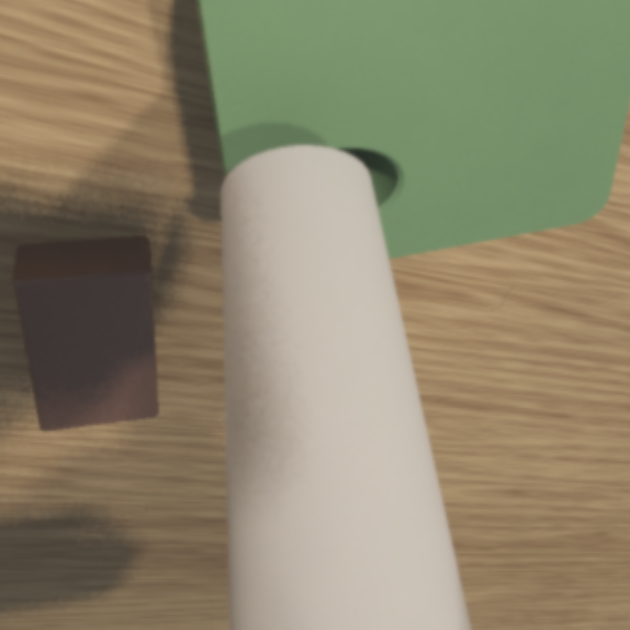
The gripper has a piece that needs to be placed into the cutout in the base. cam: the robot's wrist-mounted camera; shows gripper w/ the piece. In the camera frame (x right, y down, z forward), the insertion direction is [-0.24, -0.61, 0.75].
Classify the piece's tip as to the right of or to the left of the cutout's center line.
left
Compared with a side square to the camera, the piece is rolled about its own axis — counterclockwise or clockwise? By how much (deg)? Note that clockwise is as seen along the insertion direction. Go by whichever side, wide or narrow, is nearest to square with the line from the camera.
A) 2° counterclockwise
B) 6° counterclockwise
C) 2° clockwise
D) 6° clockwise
C
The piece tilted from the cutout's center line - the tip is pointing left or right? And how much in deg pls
right, 6°
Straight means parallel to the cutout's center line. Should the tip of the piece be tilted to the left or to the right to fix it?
The tip should be tilted to the left.
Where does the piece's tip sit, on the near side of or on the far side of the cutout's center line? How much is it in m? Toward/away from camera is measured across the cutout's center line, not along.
near side, 0.0142 m
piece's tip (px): [296, 189]
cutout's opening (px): [335, 191]
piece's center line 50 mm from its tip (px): [331, 477]
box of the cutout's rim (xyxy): [270, 151, 398, 229]
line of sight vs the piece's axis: 41°
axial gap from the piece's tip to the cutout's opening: 0.0128 m
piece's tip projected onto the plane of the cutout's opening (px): [283, 141]
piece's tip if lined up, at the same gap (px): [352, 239]
